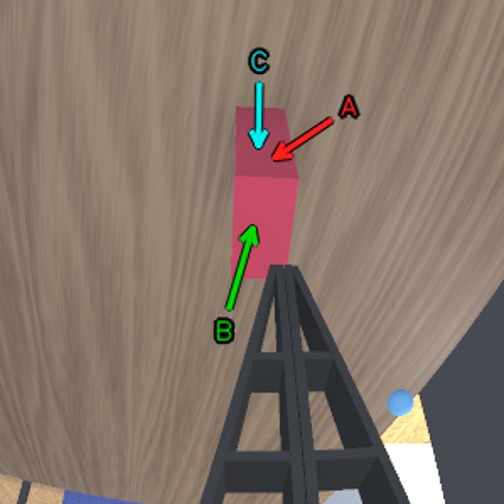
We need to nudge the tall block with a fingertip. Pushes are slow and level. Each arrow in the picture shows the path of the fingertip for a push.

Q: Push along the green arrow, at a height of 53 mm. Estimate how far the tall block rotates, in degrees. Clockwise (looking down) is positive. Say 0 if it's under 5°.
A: 0
